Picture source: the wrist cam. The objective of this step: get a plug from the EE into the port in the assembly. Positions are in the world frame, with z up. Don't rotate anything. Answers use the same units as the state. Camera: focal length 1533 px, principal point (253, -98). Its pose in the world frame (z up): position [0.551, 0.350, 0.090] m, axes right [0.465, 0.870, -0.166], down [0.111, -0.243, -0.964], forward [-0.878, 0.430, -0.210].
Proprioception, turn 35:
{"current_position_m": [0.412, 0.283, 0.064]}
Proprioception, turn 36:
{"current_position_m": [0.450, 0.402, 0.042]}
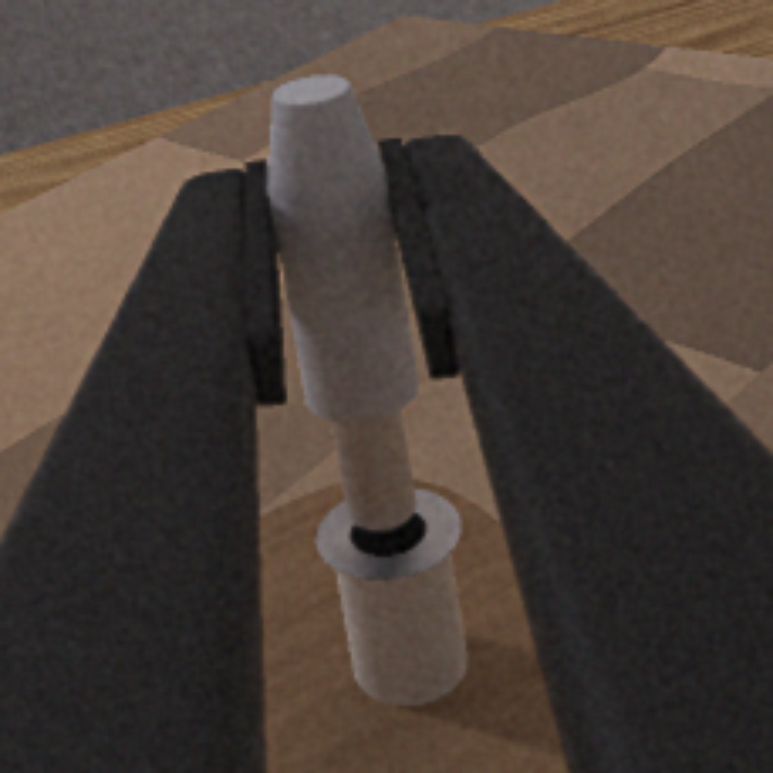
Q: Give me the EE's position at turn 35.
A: [0.412, 0.283, 0.064]
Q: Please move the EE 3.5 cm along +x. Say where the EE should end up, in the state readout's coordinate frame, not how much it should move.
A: [0.485, 0.402, 0.042]
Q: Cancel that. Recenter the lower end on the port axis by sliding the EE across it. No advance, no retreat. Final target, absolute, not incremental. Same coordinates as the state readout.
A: [0.450, 0.402, 0.042]
